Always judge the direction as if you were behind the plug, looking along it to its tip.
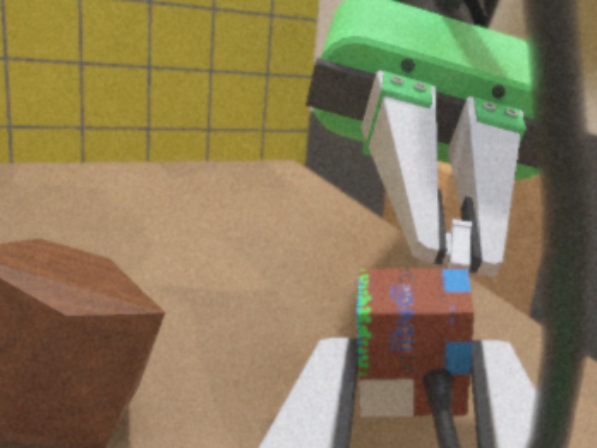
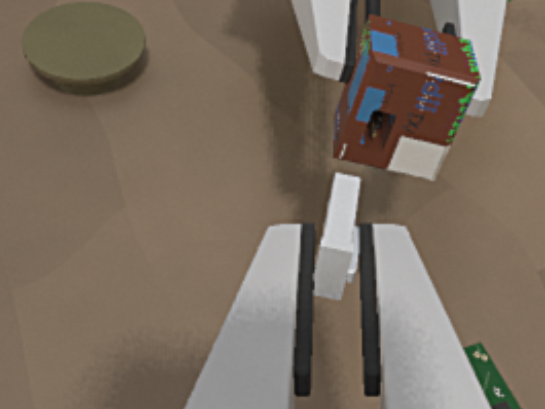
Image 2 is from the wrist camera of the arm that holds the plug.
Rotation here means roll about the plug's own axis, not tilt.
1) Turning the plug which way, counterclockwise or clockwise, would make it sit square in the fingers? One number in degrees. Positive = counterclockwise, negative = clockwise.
+10

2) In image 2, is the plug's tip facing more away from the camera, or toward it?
Away
